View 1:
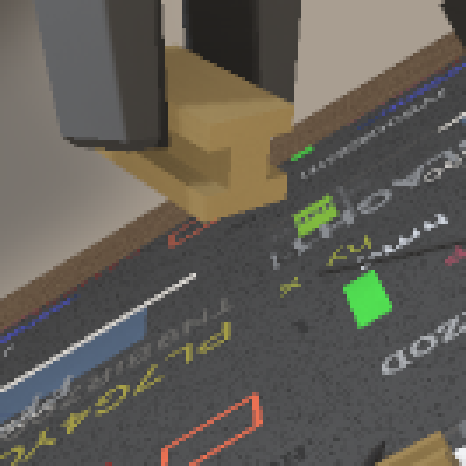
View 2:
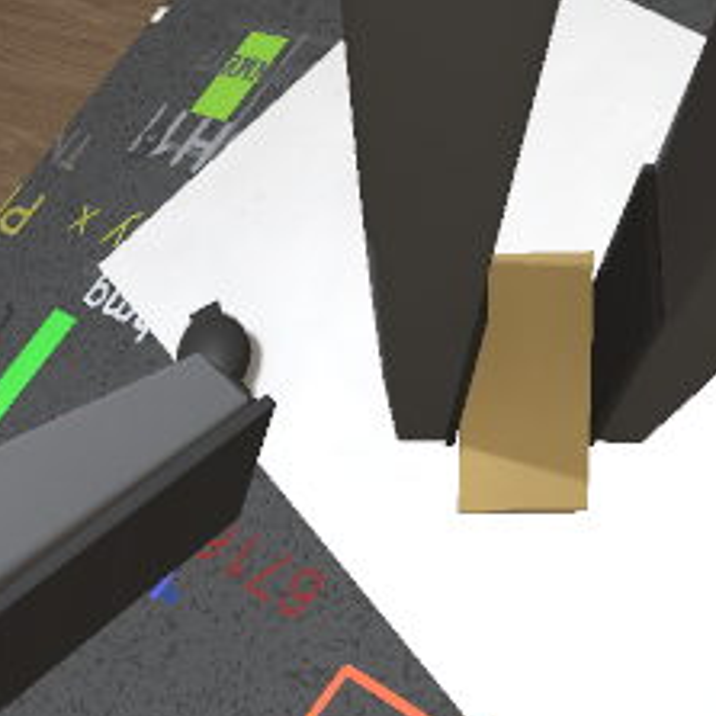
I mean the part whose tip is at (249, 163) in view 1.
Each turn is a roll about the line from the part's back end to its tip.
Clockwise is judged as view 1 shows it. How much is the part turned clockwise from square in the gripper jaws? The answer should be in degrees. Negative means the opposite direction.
-6
